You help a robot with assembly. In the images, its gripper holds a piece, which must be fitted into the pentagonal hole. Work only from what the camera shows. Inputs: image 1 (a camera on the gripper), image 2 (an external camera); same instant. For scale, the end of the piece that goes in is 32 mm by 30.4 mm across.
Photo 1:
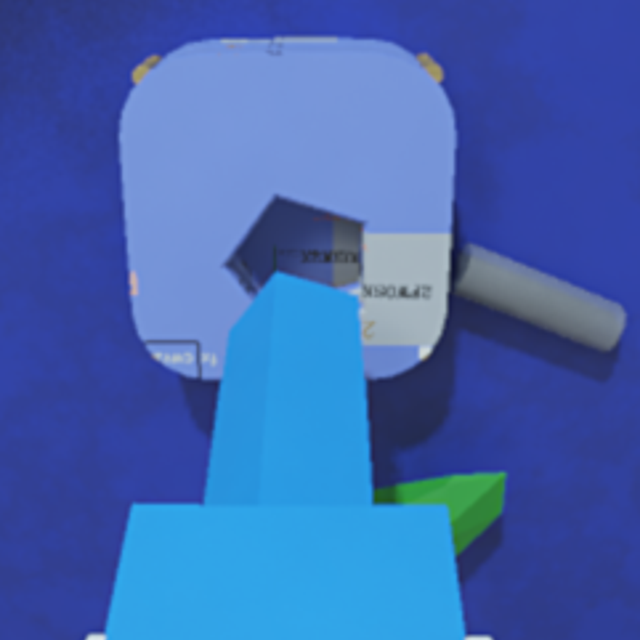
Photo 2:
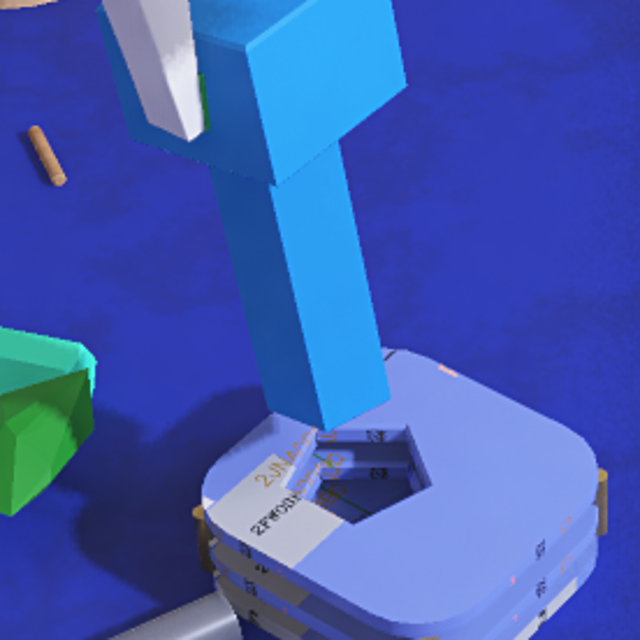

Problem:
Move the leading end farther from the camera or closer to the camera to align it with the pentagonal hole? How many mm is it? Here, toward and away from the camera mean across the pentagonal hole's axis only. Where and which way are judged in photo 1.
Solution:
7 mm closer
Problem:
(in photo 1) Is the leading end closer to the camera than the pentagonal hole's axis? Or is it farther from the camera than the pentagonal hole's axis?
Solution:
Farther
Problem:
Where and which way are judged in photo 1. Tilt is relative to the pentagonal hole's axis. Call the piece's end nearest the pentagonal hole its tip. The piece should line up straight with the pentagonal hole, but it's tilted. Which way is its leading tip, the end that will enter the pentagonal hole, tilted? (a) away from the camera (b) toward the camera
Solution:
b
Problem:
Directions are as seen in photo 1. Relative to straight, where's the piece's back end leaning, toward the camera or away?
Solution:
It's leaning away from the camera.
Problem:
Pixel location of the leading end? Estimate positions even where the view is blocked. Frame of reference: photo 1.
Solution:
(299, 328)
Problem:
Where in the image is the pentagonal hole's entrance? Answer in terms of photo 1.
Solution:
(301, 268)
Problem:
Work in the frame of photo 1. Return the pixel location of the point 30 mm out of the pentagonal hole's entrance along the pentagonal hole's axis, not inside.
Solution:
(299, 315)
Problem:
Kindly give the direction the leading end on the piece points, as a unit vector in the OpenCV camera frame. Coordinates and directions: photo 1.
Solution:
[0.01, -0.58, 0.82]
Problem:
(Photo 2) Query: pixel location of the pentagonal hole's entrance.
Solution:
(357, 468)
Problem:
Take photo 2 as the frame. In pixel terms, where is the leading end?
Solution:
(332, 395)
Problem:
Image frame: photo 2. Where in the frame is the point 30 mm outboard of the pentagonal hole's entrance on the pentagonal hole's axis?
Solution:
(350, 383)
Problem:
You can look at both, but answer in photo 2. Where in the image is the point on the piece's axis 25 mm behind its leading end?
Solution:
(314, 316)
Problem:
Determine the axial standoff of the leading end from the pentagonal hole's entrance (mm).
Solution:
22
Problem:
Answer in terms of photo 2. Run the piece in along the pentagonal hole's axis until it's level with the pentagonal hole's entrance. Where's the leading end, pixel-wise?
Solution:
(337, 457)
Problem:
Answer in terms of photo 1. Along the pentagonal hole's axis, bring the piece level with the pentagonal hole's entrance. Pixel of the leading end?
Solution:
(301, 292)
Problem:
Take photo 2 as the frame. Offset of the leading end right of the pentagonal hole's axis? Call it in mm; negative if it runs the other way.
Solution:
-5
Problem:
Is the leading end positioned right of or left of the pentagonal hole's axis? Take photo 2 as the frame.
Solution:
Left
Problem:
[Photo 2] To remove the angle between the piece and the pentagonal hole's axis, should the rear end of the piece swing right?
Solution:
Yes
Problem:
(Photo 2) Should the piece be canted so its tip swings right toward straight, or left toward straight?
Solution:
Left
